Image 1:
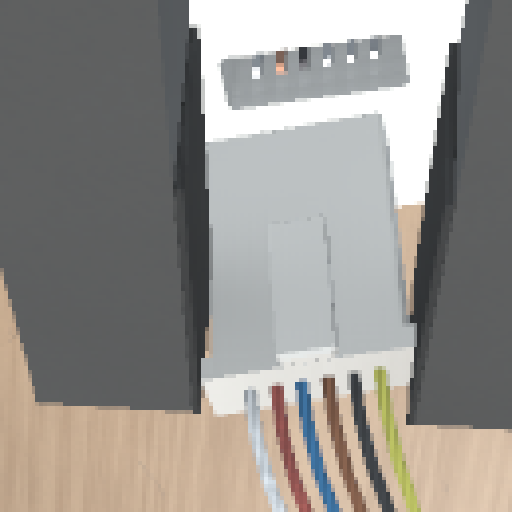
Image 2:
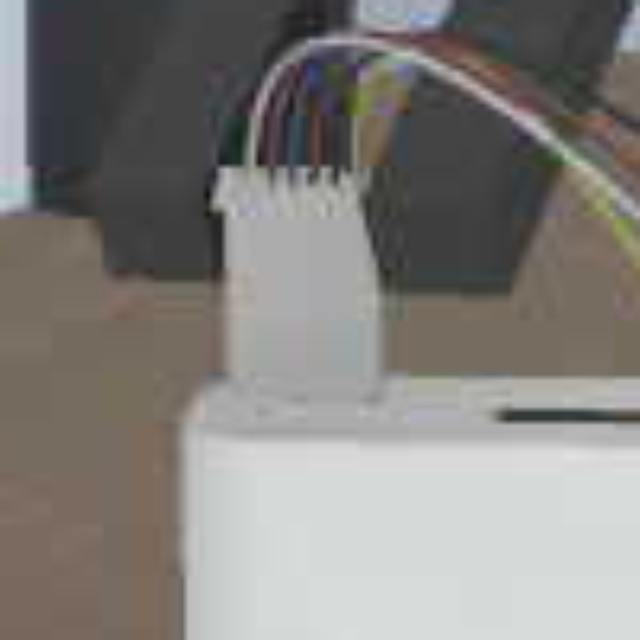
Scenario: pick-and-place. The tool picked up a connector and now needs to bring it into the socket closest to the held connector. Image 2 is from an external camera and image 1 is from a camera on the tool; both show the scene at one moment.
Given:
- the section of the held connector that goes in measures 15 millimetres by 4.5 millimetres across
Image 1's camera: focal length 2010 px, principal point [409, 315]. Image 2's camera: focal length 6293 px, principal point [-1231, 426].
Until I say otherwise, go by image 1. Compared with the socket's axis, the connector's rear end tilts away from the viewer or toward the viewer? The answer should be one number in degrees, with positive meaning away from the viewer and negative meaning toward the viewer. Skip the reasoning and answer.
19

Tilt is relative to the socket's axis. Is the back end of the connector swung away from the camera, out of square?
Yes

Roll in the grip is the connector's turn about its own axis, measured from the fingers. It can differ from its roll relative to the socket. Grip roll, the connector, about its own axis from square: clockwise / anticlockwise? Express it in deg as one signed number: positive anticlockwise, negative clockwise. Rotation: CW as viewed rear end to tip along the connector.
13

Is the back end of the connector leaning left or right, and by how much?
Right, 7°

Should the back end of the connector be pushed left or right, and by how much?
Left, 7°

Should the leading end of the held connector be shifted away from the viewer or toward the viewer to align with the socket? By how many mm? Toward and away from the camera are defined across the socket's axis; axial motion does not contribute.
toward, 5 mm

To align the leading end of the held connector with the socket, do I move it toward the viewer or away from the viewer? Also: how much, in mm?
toward, 5 mm

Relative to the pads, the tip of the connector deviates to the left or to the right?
left
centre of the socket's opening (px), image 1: [314, 72]
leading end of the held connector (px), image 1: [295, 142]
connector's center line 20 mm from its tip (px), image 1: [311, 339]
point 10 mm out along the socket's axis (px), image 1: [309, 131]
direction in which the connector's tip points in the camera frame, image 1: [-0.09, -0.81, 0.59]
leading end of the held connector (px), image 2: [307, 388]
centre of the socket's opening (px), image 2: [336, 413]
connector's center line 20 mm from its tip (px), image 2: [304, 217]
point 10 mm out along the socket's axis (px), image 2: [335, 316]
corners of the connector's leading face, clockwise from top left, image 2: [234, 373], [386, 380], [382, 403], [228, 397]
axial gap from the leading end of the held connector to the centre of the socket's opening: 3 mm
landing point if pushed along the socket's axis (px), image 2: [308, 422]
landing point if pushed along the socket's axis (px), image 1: [297, 122]
